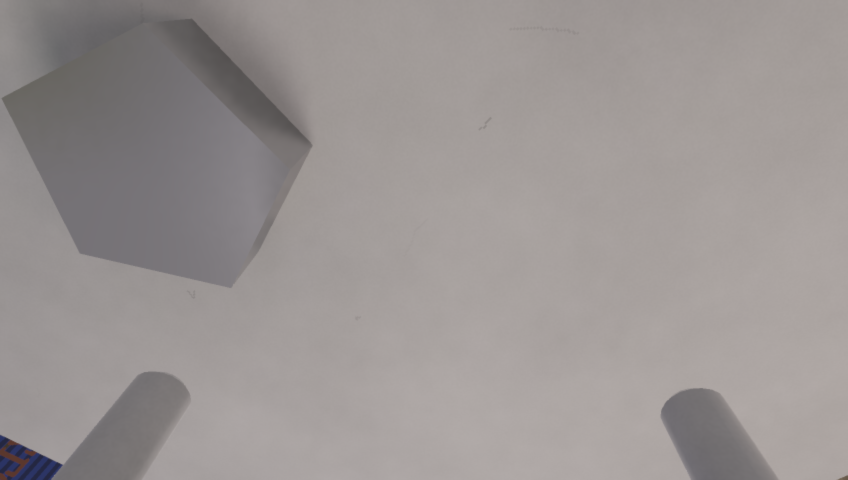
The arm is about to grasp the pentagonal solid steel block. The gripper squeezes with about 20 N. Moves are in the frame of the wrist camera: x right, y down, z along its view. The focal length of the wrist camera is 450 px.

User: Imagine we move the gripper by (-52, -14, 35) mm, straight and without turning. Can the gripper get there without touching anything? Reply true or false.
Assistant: true

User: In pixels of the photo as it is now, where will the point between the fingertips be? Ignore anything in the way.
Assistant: (248, 308)

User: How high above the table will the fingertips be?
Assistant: 36 mm

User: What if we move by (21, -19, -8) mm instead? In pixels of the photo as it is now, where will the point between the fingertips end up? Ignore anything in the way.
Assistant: (522, 319)

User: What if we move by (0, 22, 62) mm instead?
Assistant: (421, 396)
